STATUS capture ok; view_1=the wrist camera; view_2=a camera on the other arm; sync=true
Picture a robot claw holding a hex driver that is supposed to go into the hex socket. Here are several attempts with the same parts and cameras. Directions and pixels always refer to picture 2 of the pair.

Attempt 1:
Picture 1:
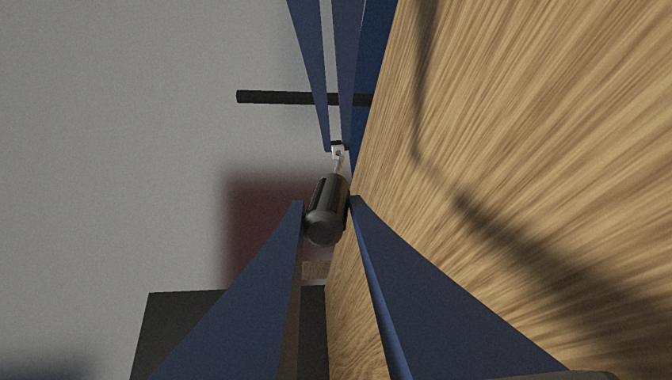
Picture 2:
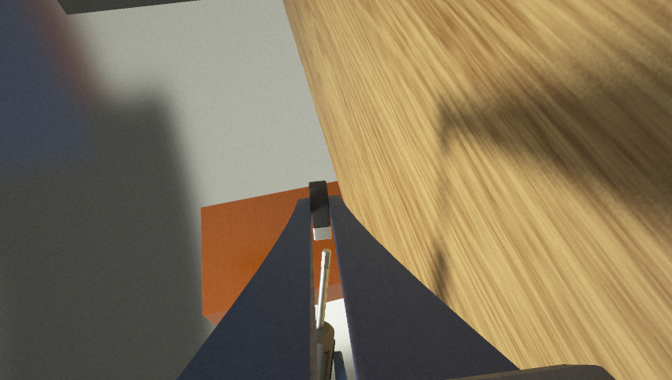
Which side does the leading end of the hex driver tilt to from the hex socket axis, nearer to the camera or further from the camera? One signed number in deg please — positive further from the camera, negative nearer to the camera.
-5

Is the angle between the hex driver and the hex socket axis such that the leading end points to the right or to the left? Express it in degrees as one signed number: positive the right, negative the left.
9

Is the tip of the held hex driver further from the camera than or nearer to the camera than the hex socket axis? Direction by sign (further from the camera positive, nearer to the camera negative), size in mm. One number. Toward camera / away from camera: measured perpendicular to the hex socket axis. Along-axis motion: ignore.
1.4

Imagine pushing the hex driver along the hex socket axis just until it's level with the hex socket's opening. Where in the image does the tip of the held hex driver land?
(325, 234)

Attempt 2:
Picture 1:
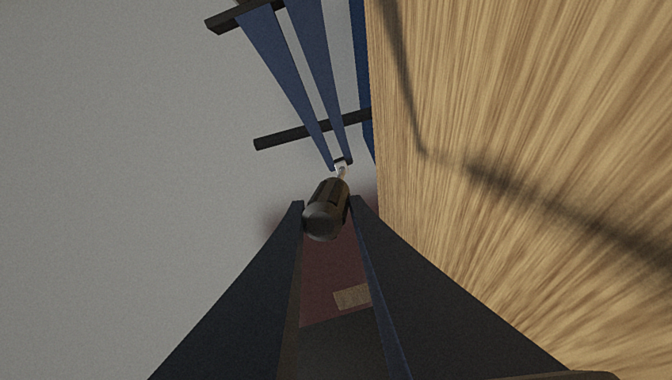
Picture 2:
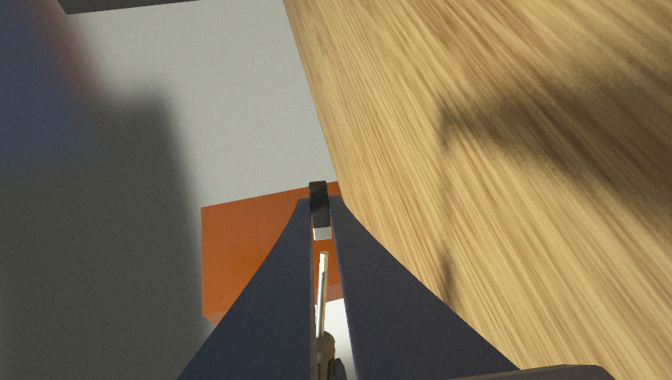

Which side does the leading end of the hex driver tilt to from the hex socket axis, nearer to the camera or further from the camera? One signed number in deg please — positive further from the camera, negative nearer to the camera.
1

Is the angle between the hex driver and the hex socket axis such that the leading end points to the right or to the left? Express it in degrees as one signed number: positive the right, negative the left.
8

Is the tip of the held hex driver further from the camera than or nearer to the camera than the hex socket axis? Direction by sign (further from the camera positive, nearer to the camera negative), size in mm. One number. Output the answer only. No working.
-0.1

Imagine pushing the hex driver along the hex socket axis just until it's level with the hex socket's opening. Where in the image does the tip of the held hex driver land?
(322, 236)

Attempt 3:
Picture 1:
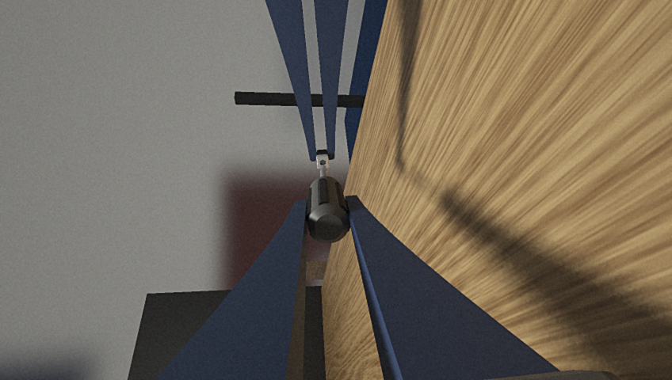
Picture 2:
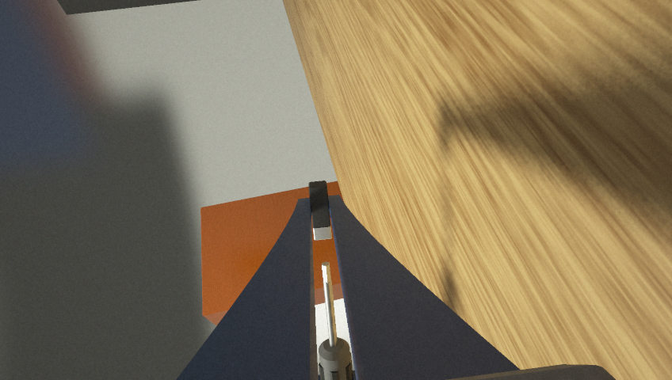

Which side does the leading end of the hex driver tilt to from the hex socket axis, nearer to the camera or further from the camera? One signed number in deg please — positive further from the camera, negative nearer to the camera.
0

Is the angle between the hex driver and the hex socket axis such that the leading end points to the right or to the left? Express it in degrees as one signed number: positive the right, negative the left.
0

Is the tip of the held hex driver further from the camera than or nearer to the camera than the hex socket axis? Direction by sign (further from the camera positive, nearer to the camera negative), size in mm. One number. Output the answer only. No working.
0.0

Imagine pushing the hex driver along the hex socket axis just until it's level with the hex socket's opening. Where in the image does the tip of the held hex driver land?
(322, 235)
